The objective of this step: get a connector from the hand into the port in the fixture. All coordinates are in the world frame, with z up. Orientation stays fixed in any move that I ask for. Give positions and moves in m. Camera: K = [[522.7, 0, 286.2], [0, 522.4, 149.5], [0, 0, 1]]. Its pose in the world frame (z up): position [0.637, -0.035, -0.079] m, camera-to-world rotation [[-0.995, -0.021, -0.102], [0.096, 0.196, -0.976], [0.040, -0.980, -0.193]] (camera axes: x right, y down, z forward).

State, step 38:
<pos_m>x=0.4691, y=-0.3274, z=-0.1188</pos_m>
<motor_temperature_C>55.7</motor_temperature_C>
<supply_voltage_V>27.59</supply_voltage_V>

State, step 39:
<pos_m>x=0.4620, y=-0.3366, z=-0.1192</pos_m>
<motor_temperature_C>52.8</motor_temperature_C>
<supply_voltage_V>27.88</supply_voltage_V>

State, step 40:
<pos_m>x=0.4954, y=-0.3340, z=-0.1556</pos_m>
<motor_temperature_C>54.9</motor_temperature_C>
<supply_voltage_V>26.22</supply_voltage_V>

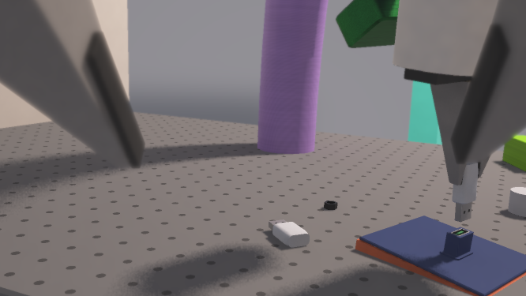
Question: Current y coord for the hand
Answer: -0.3340

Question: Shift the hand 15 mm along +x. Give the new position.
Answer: x=0.5104, y=-0.3340, z=-0.1556

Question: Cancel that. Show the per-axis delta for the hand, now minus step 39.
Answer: x=0.0334, y=0.0026, z=-0.0364
